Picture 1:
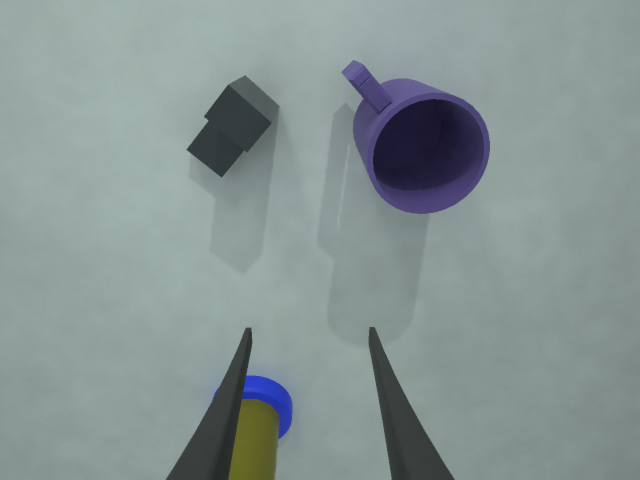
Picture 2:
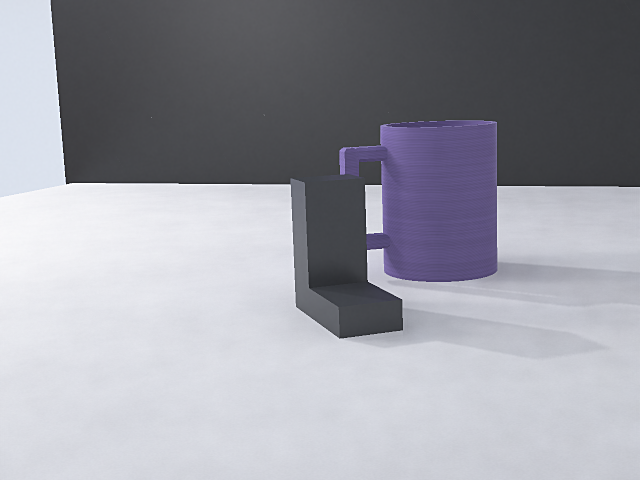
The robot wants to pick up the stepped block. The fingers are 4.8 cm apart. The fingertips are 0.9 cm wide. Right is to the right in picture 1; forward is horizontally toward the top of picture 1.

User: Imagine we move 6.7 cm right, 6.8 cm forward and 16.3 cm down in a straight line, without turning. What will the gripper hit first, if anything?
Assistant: The mug
